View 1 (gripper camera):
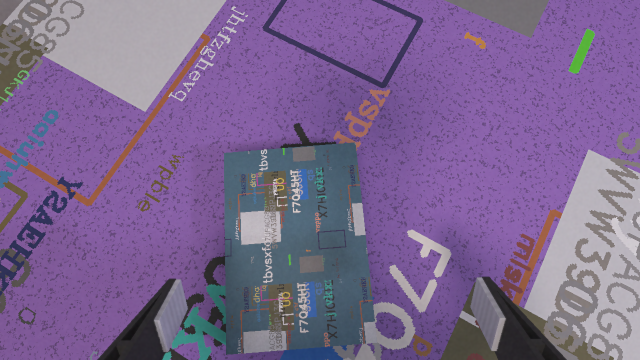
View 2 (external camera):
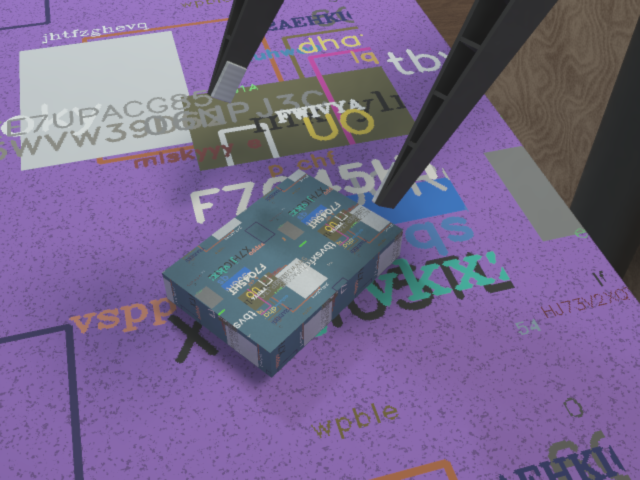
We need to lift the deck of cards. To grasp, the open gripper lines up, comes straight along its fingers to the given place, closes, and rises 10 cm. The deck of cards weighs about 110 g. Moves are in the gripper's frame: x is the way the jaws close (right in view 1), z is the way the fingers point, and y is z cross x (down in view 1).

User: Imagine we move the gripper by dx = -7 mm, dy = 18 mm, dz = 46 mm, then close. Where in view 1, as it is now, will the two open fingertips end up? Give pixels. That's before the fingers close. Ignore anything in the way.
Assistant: [209, 255] and [418, 253]

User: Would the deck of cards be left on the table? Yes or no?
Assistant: No

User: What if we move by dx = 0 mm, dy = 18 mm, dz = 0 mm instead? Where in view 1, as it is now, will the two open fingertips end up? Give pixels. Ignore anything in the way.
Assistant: [193, 329] and [465, 327]
